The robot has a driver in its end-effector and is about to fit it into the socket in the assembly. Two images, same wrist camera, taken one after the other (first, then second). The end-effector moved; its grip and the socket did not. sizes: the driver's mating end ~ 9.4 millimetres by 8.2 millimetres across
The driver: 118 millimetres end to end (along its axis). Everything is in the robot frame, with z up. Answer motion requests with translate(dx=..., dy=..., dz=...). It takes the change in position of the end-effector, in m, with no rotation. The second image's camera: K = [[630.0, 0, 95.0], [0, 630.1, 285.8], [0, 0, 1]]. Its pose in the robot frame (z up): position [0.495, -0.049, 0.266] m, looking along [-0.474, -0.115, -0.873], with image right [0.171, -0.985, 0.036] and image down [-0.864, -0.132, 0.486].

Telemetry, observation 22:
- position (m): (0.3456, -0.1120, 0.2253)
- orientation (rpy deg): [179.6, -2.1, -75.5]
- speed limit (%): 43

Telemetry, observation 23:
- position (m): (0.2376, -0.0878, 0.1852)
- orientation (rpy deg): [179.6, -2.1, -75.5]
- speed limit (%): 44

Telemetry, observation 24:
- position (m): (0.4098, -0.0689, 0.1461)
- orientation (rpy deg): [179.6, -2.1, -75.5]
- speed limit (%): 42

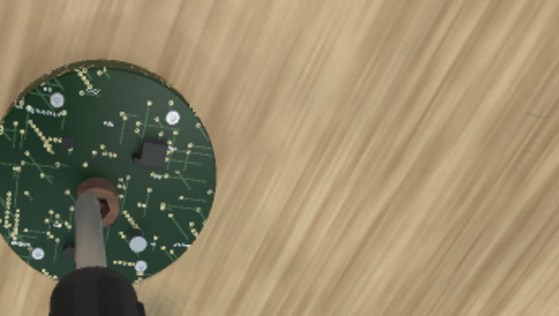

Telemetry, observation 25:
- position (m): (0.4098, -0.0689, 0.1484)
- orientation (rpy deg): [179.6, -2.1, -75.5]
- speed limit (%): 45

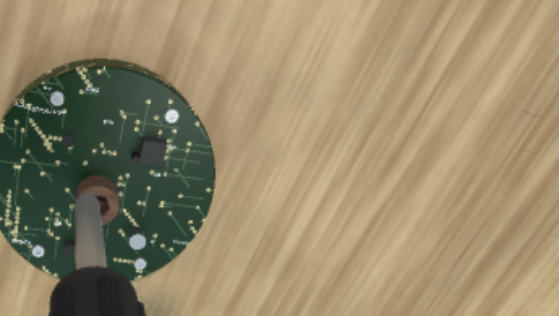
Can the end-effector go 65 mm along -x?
translate(dx=-0.0650, dy=0.0000, dz=0.0000)
